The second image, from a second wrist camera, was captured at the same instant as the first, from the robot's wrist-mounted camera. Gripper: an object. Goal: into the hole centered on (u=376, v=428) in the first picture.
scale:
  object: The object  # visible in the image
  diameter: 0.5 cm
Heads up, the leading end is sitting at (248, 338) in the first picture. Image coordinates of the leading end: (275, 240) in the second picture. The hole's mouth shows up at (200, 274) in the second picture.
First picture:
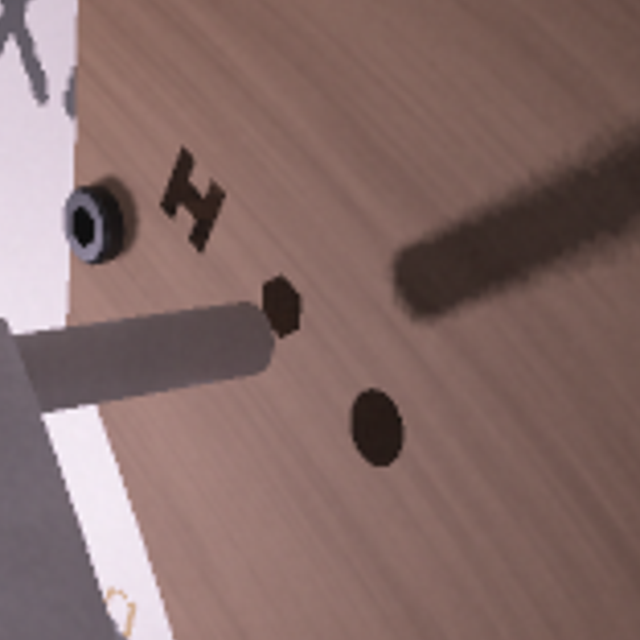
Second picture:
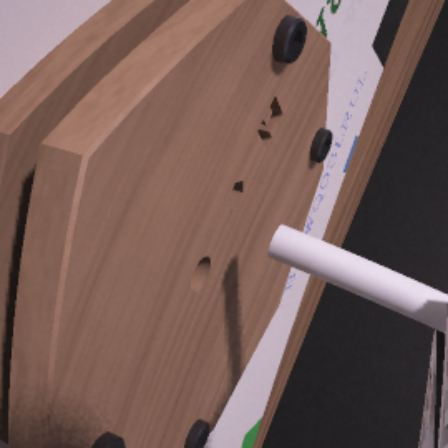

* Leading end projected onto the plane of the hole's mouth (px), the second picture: (228, 224)
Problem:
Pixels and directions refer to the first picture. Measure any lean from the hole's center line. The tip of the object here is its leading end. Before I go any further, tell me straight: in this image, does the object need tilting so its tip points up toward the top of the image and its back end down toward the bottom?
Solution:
Yes
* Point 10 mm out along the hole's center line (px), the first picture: (277, 456)
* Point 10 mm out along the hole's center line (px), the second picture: (265, 300)
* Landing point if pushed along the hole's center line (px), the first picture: (321, 322)
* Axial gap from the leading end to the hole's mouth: 7.4 mm
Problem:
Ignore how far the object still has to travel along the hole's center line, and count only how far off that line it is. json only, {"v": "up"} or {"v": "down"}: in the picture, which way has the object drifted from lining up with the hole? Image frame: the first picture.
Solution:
{"v": "up"}
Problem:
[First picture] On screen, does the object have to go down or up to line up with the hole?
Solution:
Down
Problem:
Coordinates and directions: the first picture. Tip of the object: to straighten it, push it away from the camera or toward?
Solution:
Toward
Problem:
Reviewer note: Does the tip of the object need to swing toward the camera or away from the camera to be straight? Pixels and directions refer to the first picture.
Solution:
The tip needs to swing 4° toward the camera.
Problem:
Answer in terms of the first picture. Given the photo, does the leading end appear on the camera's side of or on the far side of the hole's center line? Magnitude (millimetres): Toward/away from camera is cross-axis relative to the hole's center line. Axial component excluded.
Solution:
Far side, 3.2 mm
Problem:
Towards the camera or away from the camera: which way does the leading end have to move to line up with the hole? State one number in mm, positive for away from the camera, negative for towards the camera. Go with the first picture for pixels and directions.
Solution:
-3.2
